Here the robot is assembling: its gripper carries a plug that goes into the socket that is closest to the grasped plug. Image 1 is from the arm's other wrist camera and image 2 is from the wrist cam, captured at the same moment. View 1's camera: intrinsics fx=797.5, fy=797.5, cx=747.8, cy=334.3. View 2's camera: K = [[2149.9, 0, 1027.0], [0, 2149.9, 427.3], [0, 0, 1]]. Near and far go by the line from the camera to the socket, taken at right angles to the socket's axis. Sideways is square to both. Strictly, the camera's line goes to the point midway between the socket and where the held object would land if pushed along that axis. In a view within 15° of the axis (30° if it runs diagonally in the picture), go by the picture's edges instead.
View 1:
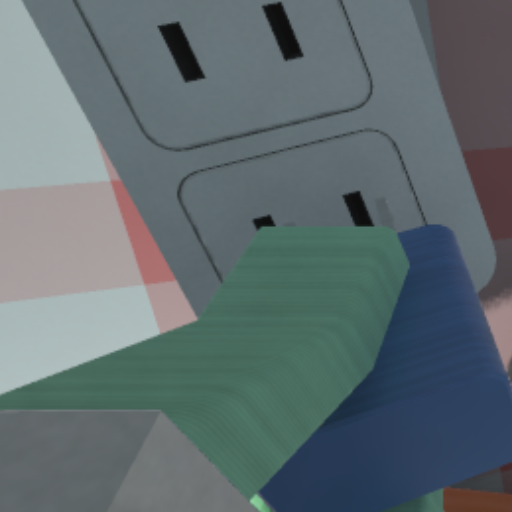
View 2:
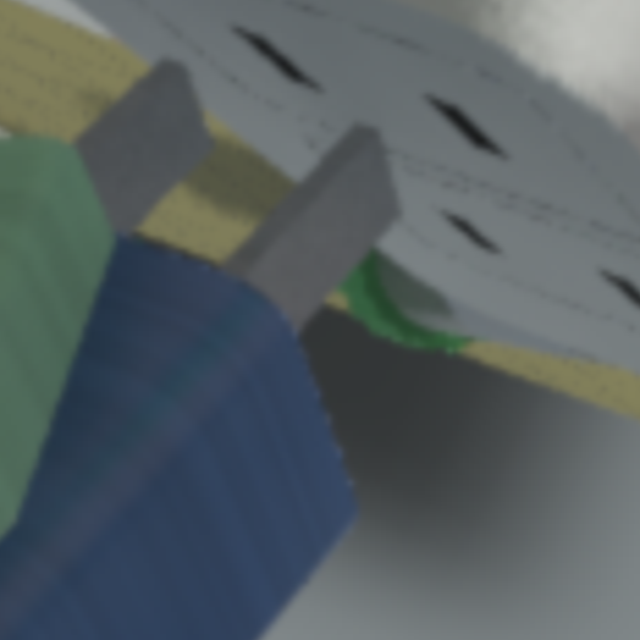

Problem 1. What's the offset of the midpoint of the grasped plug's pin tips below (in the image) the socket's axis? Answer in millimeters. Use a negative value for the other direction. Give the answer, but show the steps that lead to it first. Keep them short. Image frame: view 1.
Leading end at (342, 224), socket at (316, 227)
Gap along the axis ≈ 3.6 mm
Pushed straight in, it lands at (342, 219)
Its miss has a component of 6.0 px toward the top of the picture
Scale that way ≈ 6.52 px/mm
Offset = 6.0 / 6.52 = 0.9 mm
=> -0.9

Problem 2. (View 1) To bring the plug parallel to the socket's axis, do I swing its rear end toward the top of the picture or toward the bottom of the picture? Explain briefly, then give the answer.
Leading end at (342, 224)
30 mm back along its center line: (377, 369)
If it were straight, that would be at (342, 284)
The difference has a component of 97.7 px toward the bottom of the picture
At about 7.64 px/mm, that's 97.7 / 7.64 = 12.8 mm
Its rear end leans asin(12.8 / 30) = 25° that way, so its leading end points toward the top of the picture
=> up

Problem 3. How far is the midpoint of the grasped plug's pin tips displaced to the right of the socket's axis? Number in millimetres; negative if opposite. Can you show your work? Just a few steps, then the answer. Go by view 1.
Leading end at (342, 224), socket at (316, 227)
Gap along the axis ≈ 3.6 mm
Pushed straight in, it lands at (342, 219)
Its miss has a component of 26.8 px right
Scale that way ≈ 7.3 px/mm
Offset = 26.8 / 7.3 = 3.7 mm
=> 3.7

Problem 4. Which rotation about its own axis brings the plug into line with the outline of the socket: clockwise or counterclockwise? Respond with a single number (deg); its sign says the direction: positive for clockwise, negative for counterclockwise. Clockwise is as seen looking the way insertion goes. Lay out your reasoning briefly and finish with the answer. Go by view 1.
Across its leading end, its midline runs from (291, 238) to (391, 211)
Matched to the socket, that would run from (291, 238) to (391, 211)
So it's rolled about 0°
=> 0
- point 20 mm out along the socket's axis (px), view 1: (312, 263)
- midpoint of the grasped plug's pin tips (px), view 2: (287, 131)
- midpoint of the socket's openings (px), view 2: (371, 93)
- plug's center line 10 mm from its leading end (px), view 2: (174, 248)
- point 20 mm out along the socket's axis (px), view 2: (204, 416)
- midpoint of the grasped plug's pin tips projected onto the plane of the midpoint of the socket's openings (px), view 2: (317, 74)

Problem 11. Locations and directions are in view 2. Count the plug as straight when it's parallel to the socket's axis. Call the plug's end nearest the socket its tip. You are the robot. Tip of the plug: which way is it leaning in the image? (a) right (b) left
a

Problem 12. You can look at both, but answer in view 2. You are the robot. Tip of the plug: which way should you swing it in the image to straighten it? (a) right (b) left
b

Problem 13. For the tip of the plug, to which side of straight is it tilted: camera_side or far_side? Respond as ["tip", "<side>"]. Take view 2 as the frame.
["tip", "far_side"]

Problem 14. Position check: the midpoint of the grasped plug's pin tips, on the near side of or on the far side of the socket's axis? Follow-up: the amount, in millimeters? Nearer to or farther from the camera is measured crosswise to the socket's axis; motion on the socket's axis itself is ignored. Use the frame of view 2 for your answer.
2.3 mm to the far side

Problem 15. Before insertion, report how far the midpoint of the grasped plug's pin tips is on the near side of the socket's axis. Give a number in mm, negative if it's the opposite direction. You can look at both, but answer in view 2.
-2.3
